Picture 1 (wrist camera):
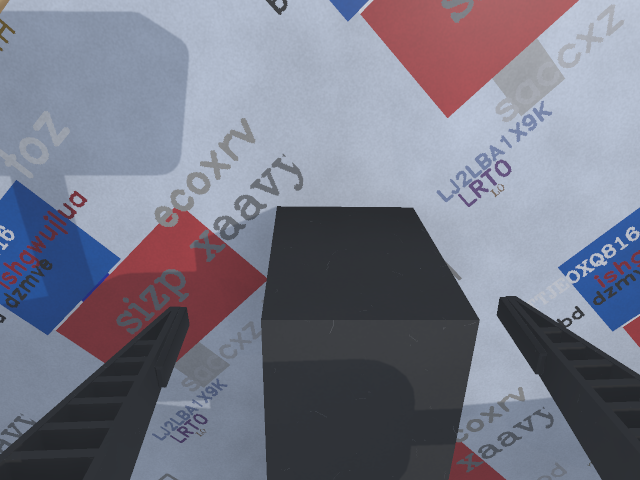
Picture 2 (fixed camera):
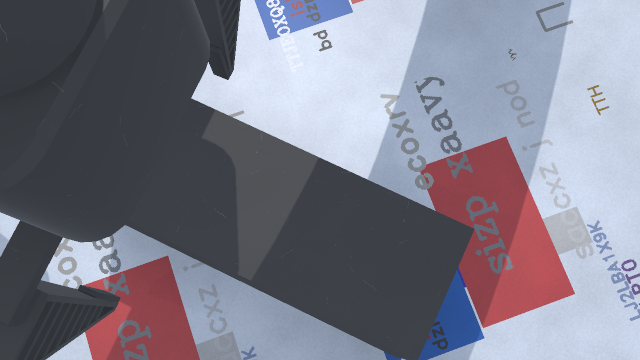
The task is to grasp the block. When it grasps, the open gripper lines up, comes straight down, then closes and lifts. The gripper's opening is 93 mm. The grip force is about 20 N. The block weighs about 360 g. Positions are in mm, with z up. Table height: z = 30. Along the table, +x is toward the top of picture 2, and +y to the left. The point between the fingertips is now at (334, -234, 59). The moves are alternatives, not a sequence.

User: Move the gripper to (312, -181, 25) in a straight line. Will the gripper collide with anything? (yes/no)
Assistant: yes

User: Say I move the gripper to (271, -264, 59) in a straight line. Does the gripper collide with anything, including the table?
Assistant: Yes.

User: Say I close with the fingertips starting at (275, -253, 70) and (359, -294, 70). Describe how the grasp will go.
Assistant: It's held firmly, and lifts cleanly.

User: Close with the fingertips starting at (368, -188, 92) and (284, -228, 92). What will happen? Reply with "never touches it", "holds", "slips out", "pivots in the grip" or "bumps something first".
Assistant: slips out

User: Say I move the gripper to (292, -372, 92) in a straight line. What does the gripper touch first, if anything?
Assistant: Nothing

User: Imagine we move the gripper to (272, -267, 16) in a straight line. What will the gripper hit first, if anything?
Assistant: The block

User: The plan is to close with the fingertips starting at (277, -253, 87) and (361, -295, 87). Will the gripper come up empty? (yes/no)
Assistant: no

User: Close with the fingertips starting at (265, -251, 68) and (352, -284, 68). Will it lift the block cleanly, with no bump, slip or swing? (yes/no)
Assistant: yes

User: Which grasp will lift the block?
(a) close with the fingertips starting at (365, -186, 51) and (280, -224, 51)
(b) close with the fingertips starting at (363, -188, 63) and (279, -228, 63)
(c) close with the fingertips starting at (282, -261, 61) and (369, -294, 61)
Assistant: (c)
